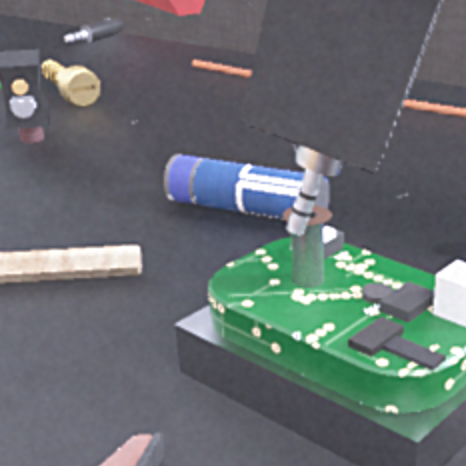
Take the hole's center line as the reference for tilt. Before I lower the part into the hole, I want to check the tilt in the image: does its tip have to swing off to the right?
Yes
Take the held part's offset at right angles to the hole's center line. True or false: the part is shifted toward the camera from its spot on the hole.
True
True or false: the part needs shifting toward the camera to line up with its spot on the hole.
False
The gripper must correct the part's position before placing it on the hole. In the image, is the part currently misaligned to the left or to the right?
To the left
